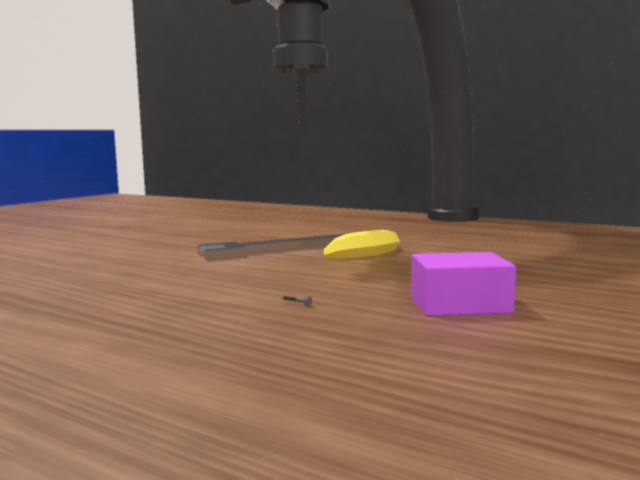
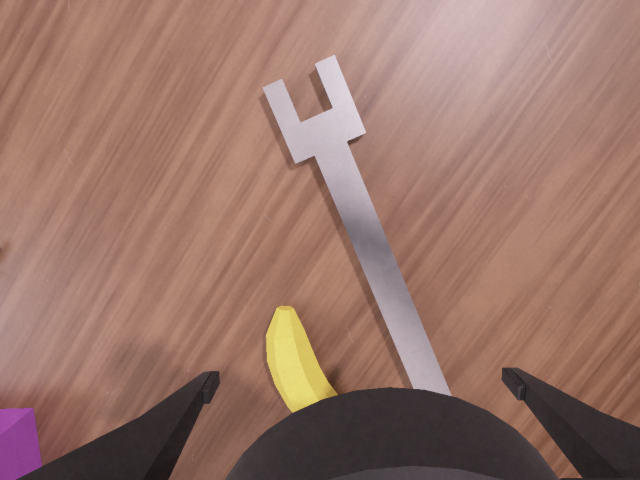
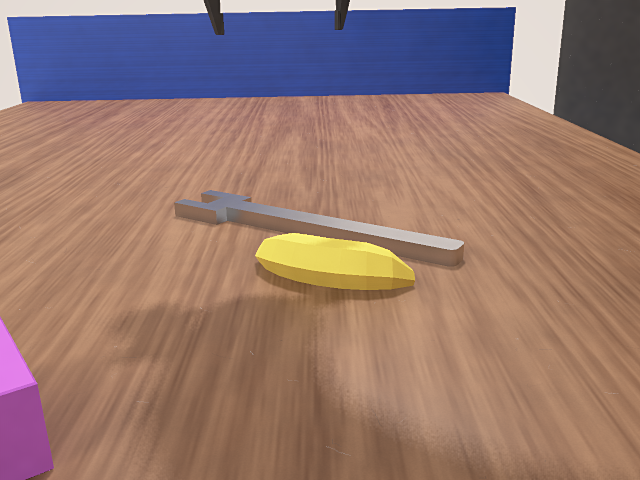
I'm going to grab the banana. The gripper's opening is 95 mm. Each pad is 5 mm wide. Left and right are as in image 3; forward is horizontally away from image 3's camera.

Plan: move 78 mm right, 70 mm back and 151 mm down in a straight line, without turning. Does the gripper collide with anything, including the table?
Yes
